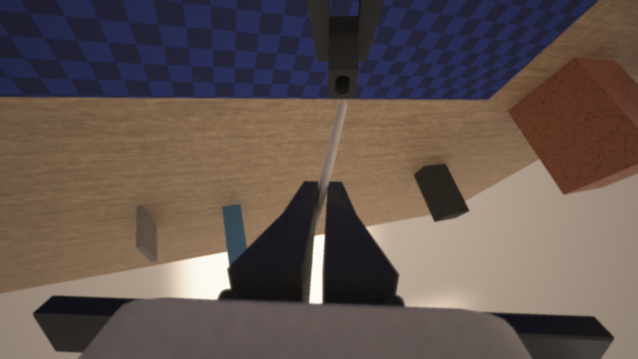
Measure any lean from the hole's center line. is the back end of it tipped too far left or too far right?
left
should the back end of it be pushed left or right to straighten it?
right
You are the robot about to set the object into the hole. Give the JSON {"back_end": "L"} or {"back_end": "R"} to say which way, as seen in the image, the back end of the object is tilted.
{"back_end": "L"}
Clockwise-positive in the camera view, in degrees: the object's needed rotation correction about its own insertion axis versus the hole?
-15°
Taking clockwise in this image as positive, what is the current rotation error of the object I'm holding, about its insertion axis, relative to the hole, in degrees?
+15°
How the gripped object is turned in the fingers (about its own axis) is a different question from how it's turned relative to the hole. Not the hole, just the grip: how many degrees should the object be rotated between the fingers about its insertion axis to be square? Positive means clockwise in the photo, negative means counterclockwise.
-14°
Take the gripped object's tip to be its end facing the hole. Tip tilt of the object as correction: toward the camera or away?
As correction, the tip should be tilted 3° away from the camera.
